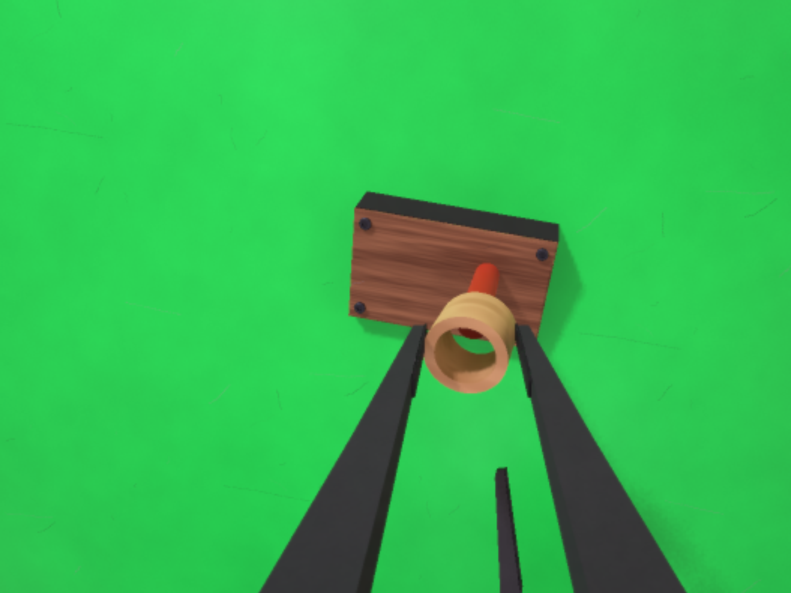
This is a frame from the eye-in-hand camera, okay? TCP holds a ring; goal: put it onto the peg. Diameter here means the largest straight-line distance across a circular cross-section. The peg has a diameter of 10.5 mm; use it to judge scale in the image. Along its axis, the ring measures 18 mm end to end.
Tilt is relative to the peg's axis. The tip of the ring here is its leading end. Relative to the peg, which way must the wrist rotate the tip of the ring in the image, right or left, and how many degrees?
Left, 5 degrees

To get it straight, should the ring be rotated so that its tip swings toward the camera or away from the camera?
Away from the camera

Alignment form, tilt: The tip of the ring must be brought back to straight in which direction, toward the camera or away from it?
The tip must be brought back 5° away from the camera.

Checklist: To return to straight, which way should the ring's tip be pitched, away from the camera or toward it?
The tip should be pitched 5° away from the camera.

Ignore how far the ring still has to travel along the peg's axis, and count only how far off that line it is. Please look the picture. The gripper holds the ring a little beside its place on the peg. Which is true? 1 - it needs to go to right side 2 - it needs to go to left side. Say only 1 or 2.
2
